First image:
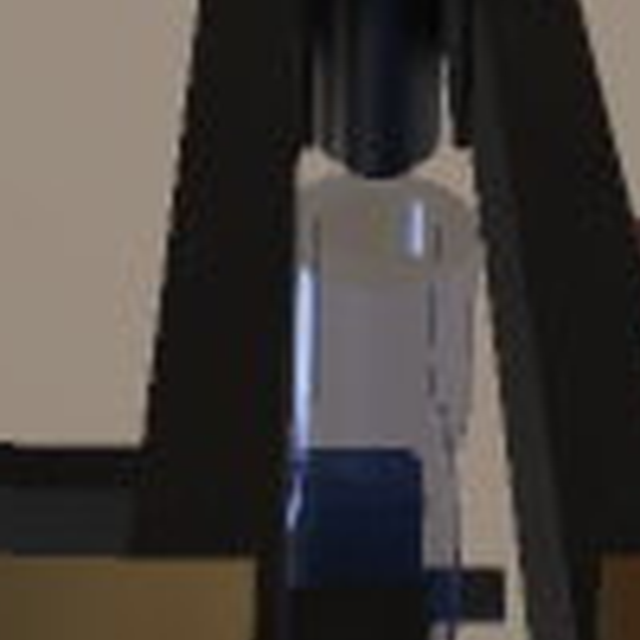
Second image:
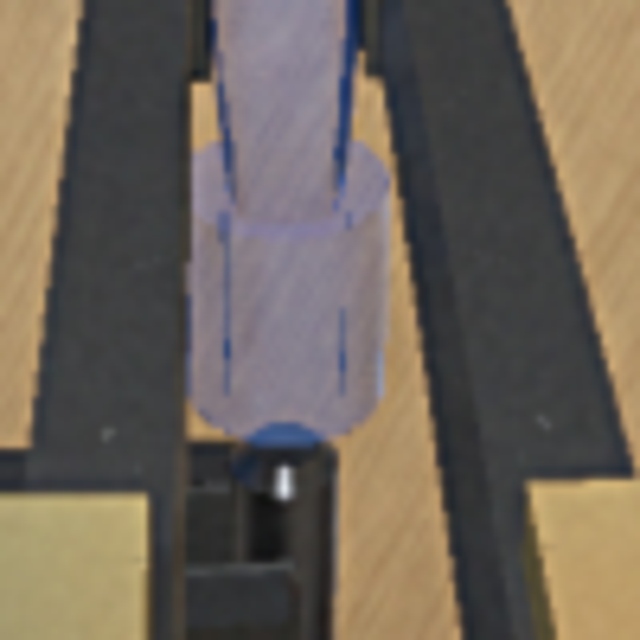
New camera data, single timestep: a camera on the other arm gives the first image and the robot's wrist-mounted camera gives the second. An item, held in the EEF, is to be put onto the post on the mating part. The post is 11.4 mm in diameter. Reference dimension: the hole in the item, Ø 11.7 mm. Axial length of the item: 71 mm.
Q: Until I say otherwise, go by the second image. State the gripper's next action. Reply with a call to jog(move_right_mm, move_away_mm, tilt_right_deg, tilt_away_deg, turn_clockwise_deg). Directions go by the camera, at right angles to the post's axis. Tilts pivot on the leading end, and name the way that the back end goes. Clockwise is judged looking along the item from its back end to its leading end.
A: jog(-0.1, 0.1, 0, 0, 0)
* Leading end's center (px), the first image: (376, 225)
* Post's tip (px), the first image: (378, 156)
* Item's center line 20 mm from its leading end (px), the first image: (373, 386)
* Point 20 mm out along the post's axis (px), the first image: (376, 325)
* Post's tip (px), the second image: (284, 444)
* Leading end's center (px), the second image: (285, 384)
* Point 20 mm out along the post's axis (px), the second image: (284, 286)
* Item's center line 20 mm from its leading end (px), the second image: (284, 219)
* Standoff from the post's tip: 7.9 mm
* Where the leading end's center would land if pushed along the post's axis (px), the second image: (285, 445)
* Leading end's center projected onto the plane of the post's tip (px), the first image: (377, 156)
